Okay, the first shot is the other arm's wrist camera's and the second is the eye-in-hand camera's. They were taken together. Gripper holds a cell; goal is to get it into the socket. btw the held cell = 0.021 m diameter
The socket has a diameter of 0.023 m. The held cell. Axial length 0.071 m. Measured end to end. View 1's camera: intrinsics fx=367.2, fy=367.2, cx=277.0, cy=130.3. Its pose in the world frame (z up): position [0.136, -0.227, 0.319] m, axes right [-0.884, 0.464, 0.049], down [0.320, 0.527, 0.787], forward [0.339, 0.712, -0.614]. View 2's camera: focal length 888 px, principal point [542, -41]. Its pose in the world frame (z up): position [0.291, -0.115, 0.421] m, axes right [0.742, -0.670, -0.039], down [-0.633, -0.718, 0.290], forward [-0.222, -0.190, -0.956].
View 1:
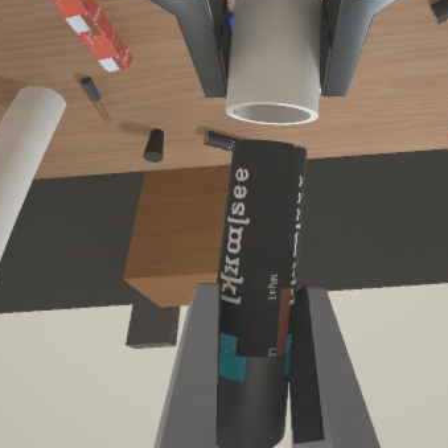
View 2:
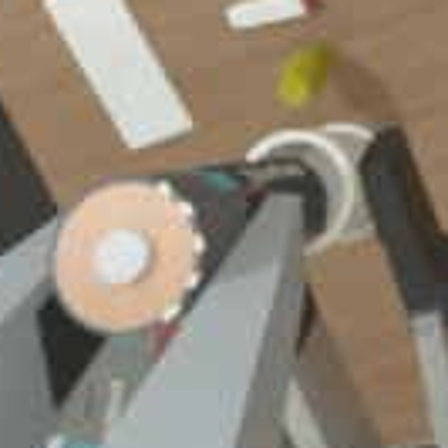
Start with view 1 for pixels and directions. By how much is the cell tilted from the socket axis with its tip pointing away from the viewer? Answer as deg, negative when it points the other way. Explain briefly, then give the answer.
Tip at [270, 146]
50 mm back along its center line: [251, 338]
If it were straight, that would be at [259, 337]
The difference has a component of 1.1 px toward the viewer
At about 1.42 px/mm, that's 1.1 / 1.42 = 0.8 mm
Its tail end leans asin(0.8 / 50) = 1° that way, so its tip points away from the viewer
=> +1
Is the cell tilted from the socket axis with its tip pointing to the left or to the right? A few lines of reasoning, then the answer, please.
Tip at [270, 146]
50 mm back along its center line: [251, 338]
If it were straight, that would be at [259, 337]
The difference has a component of 8.0 px to the left
At about 3.89 px/mm, that's 8.0 / 3.89 = 2.1 mm
Its tail end leans asin(2.1 / 50) = 2° that way, so its tip points to the right
=> Right
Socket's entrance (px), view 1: [272, 114]
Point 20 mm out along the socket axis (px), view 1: [268, 183]
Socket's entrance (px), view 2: [293, 192]
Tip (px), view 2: [280, 206]
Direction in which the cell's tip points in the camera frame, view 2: [0.01, 0.18, 0.98]
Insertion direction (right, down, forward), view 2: [0.05, 0.19, 0.98]
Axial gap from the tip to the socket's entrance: 9.7 mm
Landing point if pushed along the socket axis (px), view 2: [295, 202]
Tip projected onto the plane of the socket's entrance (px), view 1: [272, 113]
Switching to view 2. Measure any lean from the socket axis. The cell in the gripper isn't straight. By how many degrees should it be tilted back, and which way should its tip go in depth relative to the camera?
2°, tip toward the camera
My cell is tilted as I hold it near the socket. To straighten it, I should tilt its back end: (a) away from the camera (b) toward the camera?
a
